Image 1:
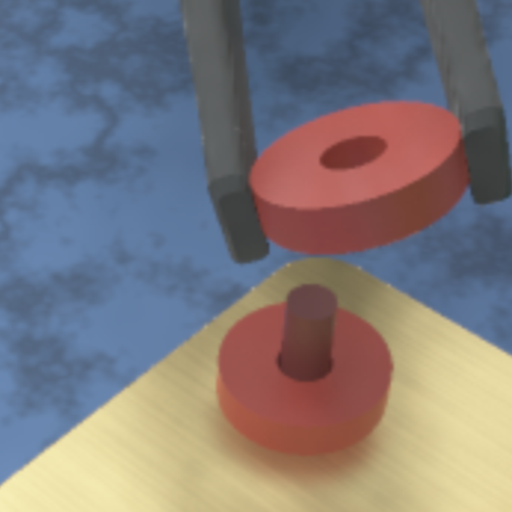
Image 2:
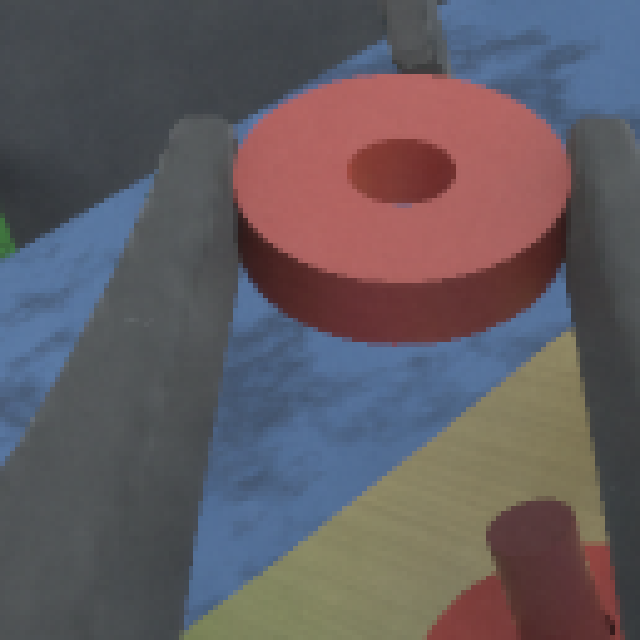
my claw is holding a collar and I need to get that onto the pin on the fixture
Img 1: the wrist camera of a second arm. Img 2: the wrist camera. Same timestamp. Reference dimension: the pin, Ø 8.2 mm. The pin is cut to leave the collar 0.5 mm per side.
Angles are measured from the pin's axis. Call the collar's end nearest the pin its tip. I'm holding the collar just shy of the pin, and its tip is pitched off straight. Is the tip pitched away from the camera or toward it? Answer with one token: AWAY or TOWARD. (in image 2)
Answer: AWAY
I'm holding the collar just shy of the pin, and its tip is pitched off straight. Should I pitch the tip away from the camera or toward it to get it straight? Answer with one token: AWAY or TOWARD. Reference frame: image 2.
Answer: TOWARD
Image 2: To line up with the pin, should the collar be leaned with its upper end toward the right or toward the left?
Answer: Its upper end should be leaned toward the left.
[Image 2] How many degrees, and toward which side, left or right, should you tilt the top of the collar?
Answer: 14 degrees, left
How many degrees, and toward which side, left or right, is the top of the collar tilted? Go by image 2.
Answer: 14 degrees, right
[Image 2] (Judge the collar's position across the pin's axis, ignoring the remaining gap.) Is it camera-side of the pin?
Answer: No.
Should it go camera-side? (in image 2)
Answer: Yes.
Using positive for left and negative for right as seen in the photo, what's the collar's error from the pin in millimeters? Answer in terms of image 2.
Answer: +2.8 mm
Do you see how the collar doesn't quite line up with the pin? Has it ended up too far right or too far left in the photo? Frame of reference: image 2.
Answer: It's ended up too far left.
